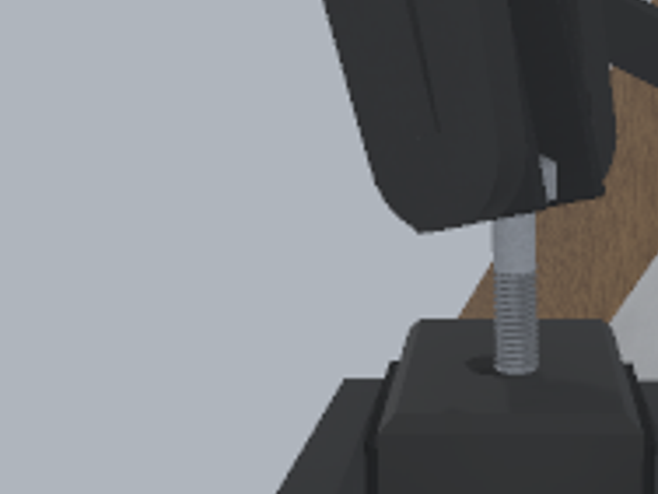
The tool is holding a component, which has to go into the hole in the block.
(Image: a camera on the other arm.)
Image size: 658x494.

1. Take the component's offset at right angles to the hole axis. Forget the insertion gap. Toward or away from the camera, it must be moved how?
Away from the camera
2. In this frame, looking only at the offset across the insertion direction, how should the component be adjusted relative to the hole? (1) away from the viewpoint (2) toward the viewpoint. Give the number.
1
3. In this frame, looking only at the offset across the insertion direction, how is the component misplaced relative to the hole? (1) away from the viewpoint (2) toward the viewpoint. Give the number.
2
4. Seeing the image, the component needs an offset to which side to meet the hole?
The left
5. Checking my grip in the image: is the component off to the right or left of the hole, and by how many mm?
Right, 1.4 mm
